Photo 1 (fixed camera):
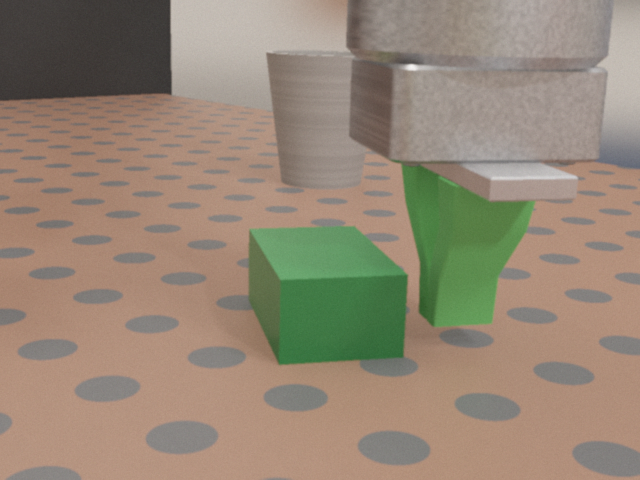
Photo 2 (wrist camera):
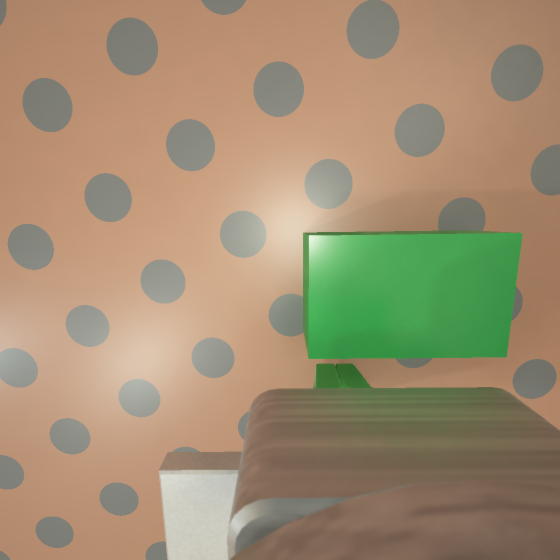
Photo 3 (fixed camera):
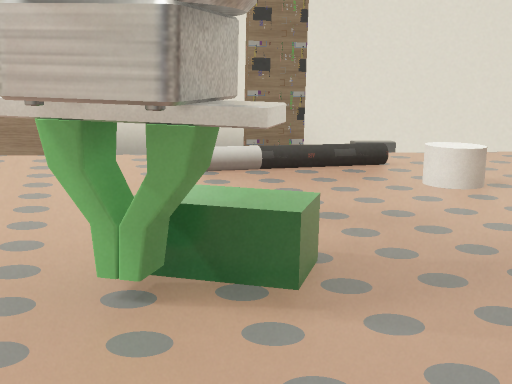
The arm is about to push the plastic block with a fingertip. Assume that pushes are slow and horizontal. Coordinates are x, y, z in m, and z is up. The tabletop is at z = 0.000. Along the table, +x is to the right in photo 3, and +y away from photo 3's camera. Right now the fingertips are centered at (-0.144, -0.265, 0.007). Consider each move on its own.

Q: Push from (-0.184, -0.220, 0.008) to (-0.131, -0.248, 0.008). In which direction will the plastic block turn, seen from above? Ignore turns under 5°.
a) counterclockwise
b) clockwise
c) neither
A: a

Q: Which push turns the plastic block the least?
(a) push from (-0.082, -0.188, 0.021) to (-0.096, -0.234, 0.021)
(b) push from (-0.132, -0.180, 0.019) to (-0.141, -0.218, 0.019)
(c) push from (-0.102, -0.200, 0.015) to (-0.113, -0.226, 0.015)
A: (c)

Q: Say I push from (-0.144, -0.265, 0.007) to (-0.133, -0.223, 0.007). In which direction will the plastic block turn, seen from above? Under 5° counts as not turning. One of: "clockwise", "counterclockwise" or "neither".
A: clockwise

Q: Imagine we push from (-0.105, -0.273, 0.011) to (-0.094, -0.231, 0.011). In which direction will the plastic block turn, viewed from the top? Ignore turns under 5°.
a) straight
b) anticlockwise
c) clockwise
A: b

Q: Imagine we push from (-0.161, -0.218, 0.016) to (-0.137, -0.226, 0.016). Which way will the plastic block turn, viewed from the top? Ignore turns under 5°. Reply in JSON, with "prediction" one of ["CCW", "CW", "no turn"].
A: {"prediction": "no turn"}

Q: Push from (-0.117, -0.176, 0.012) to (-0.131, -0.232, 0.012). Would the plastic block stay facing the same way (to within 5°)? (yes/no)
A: no

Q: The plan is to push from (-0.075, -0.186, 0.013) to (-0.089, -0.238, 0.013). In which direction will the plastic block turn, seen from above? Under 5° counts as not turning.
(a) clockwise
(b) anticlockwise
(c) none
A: a

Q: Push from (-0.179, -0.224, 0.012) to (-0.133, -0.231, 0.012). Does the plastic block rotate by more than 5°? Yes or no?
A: No

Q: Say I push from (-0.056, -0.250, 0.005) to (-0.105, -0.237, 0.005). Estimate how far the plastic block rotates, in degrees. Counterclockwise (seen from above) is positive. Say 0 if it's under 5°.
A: 0

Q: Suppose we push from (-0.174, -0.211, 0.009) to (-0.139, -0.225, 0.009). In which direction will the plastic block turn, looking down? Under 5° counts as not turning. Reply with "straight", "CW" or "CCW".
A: straight
